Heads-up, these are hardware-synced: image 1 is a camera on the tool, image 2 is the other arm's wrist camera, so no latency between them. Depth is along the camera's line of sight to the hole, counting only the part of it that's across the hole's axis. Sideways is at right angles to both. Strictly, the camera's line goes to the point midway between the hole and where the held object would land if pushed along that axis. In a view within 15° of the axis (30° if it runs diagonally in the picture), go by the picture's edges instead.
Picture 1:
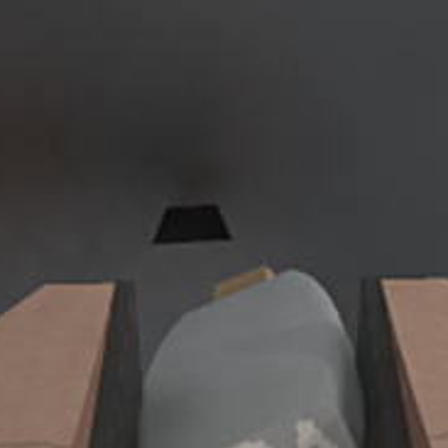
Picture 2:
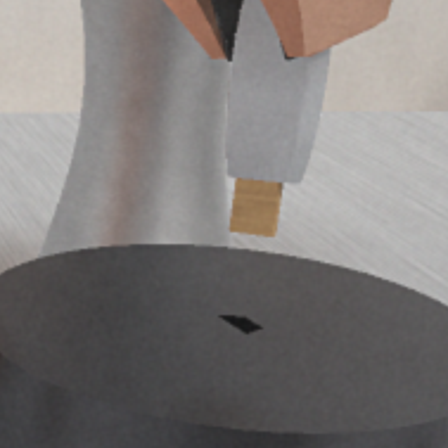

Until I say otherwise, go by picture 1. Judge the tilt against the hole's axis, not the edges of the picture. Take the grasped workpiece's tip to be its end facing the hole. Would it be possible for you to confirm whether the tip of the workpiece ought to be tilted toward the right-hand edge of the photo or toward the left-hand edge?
It ought to be tilted toward the left-hand edge.
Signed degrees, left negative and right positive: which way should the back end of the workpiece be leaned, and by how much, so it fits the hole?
+7°
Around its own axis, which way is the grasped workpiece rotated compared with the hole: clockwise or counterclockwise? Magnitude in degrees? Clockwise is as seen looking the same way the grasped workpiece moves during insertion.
22 degrees counterclockwise
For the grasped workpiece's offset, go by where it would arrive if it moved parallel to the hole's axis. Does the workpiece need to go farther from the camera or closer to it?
Closer to the camera, by 3.4 mm.
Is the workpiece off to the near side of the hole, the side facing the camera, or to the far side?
far
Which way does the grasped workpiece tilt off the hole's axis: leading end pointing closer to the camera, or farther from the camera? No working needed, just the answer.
farther
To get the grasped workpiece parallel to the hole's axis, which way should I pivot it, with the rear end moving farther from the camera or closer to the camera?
farther
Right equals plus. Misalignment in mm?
2.0 mm
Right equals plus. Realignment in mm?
-2.0 mm
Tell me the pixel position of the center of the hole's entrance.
(192, 224)
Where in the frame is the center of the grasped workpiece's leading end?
(246, 290)
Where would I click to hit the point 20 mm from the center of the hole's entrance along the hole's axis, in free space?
(219, 279)
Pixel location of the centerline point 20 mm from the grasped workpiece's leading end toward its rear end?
(248, 346)
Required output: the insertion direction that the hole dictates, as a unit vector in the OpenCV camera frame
[-0.26, -0.21, 0.94]
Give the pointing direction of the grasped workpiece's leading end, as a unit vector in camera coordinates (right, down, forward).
[-0.08, -0.09, 0.99]
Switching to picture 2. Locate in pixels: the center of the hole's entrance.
(242, 323)
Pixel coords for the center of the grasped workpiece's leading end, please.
(255, 234)
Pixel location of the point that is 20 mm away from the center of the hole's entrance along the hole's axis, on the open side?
(257, 217)
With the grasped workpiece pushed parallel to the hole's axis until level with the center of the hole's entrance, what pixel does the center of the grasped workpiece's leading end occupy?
(242, 330)
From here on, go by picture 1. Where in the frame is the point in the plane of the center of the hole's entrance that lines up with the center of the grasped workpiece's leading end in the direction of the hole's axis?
(218, 239)
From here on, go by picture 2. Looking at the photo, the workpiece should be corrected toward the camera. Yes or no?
No
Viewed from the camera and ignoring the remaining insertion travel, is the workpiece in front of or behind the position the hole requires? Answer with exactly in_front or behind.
in_front
